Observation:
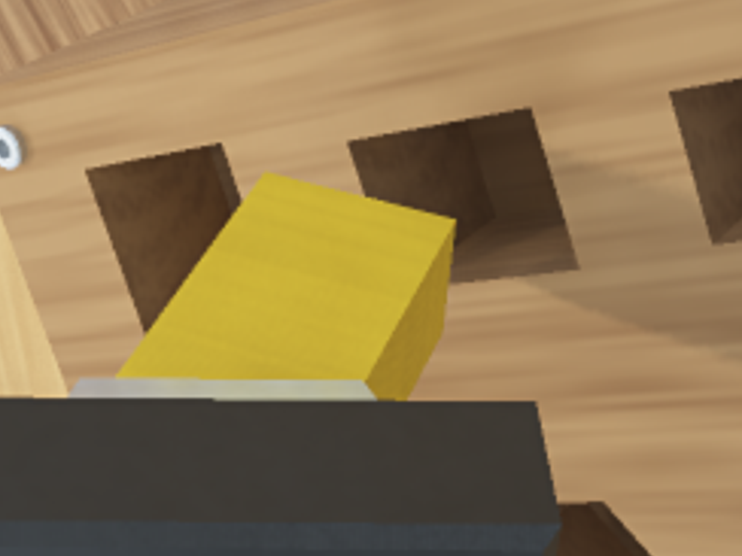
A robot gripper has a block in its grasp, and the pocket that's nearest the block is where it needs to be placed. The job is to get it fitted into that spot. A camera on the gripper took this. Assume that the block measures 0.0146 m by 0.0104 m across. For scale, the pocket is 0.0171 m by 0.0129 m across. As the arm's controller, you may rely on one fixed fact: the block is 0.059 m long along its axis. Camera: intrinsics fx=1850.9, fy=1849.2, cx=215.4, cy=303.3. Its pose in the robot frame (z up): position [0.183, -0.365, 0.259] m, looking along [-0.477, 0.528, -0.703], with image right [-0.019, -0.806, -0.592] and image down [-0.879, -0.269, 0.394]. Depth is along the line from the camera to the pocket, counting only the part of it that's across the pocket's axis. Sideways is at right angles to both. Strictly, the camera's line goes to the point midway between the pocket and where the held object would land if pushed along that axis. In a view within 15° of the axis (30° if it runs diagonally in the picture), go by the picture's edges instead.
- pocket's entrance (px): (460,203)
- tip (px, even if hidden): (357,248)
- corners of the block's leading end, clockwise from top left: (274,175), (450,220), (438,320), (270,275)
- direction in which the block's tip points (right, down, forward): [0.40, -0.57, 0.72]
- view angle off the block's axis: 40.1°
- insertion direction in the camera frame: [0.59, -0.39, 0.70]
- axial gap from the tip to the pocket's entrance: 10 mm
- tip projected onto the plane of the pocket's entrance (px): (424,201)
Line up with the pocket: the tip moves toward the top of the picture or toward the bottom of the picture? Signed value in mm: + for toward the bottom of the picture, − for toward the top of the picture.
2
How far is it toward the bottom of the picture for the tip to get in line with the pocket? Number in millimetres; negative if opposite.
2
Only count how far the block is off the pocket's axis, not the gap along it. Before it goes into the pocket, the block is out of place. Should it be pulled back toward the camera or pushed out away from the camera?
Pulled back
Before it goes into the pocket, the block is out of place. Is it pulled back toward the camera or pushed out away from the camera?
Pushed out
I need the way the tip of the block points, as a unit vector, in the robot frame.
[0.15, 0.21, -0.97]
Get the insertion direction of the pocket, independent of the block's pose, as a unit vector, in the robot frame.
[0.00, 0.00, -1.00]
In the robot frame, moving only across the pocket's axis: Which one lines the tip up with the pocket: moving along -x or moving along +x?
+x
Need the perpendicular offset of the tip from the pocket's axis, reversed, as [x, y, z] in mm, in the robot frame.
[0.7, -3.1, 0.0]
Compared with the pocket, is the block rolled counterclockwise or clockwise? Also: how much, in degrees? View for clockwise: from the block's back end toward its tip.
clockwise, 29.2°
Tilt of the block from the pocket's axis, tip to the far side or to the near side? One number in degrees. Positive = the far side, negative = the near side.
2.9
